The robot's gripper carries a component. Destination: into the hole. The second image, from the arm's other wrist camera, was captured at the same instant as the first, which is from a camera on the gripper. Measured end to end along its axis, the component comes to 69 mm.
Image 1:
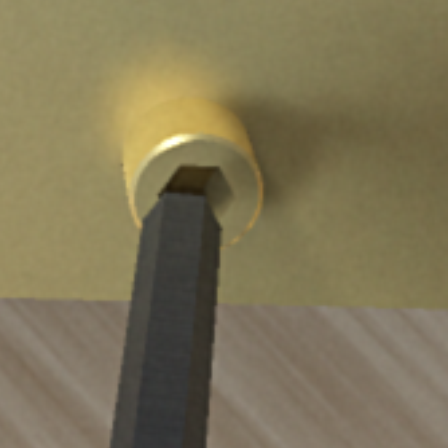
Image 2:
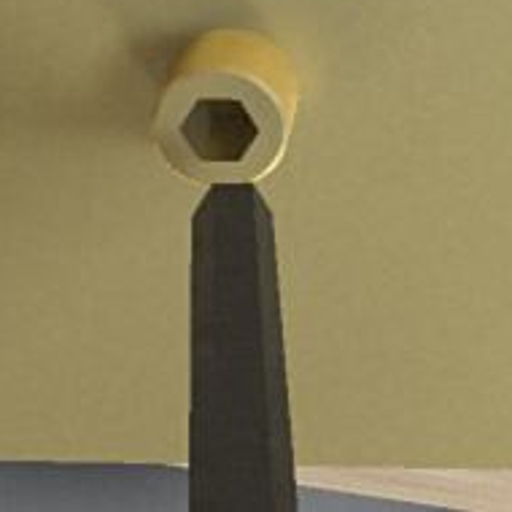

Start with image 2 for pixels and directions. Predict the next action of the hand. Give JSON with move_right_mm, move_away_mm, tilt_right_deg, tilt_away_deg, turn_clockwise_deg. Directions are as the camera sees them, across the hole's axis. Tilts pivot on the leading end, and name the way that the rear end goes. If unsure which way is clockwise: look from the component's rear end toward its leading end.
{"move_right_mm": -2.9, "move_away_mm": -1.7, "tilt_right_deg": -7, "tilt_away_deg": 7, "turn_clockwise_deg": 0}
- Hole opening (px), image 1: [196, 196]
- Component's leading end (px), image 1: [182, 221]
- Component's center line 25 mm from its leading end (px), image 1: [160, 422]
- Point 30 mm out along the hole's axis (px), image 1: [245, 397]
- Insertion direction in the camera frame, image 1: [-0.05, -0.30, 0.95]
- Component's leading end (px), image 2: [232, 213]
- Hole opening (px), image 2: [219, 130]
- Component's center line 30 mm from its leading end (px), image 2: [239, 417]
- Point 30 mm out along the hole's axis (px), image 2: [152, 338]
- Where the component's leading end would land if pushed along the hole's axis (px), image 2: [247, 157]
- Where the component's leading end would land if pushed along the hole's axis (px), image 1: [171, 169]
